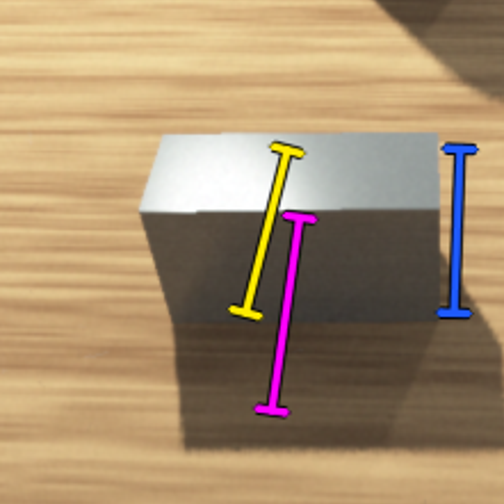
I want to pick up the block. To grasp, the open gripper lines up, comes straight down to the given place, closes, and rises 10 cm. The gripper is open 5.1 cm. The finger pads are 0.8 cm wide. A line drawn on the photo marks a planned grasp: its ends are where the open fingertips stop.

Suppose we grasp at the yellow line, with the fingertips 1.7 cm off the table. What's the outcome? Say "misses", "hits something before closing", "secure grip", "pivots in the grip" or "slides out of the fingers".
secure grip
